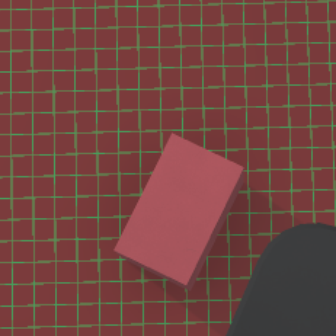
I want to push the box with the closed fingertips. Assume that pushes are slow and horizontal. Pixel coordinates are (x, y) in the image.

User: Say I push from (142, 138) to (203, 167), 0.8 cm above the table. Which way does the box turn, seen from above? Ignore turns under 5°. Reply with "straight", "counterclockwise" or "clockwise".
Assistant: clockwise
